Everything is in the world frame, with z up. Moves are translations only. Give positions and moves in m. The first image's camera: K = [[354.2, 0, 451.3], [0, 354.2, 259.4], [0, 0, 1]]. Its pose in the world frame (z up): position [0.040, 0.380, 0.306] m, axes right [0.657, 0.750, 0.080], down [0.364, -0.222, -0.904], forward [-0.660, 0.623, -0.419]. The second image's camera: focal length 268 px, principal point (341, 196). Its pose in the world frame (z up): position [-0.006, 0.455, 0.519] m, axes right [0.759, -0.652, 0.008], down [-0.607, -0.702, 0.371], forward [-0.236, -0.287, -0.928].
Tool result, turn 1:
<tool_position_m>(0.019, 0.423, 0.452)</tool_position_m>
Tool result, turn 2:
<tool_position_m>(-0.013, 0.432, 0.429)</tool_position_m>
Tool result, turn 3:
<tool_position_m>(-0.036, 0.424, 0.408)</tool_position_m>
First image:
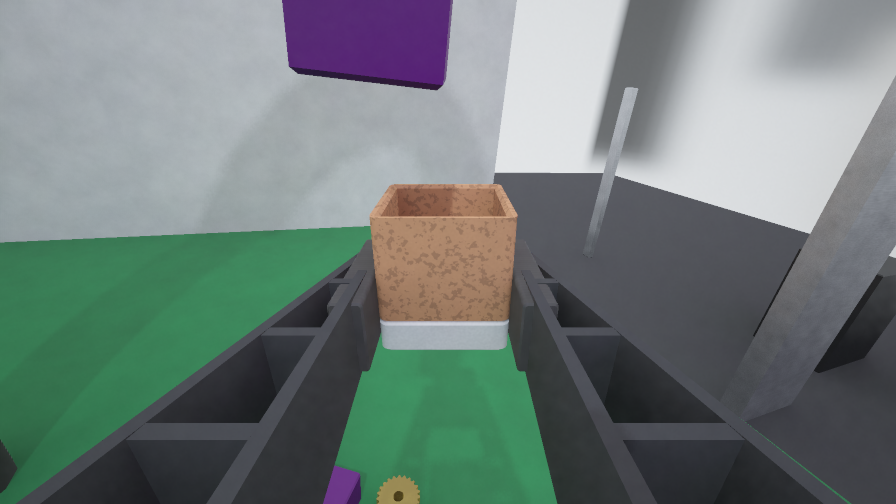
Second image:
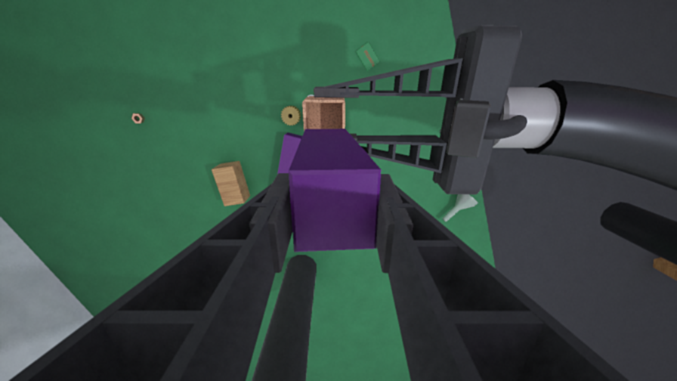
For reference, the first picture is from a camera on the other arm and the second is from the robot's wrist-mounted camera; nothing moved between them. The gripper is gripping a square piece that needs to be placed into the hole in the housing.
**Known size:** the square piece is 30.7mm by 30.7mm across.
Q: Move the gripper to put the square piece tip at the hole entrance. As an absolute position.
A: (-0.026, 0.439, 0.380)
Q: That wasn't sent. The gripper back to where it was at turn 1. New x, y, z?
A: (0.019, 0.423, 0.452)
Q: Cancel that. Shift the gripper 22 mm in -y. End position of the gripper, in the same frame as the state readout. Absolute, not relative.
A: (-0.036, 0.402, 0.408)
